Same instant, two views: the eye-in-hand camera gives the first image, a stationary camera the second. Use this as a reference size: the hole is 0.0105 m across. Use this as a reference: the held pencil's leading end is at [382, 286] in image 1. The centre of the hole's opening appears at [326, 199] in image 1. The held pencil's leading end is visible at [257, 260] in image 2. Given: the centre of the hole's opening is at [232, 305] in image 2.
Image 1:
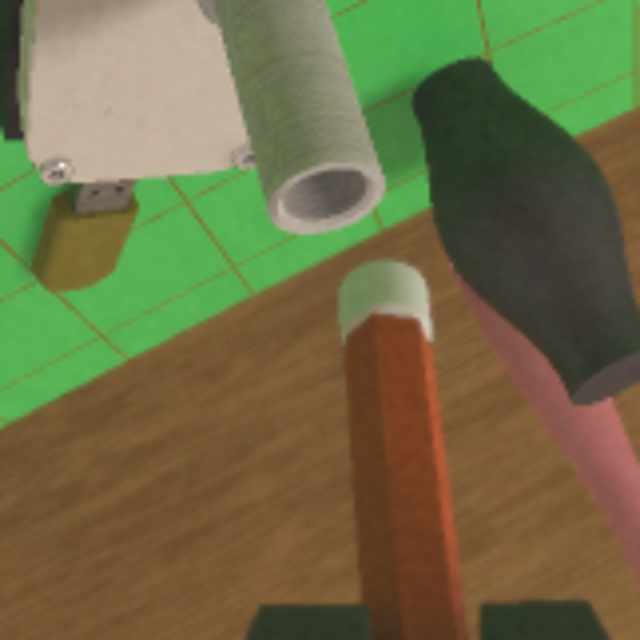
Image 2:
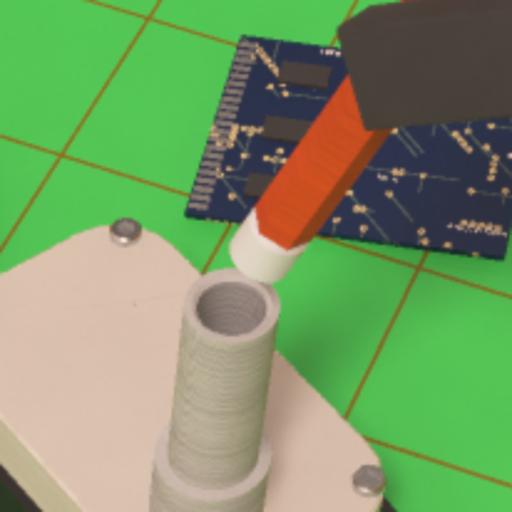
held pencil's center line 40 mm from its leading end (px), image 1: [411, 592]
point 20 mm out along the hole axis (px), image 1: [369, 342]
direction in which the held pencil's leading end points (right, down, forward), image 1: [-0.10, -0.75, 0.65]
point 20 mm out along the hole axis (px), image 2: [243, 216]
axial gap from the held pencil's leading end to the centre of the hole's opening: 16 mm
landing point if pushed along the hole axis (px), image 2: [247, 330]
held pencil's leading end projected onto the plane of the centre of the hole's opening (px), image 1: [346, 171]
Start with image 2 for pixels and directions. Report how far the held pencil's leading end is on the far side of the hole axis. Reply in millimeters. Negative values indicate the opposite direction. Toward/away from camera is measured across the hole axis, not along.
-5
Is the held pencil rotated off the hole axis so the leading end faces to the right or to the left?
left
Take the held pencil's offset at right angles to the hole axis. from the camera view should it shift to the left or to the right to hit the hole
to the left
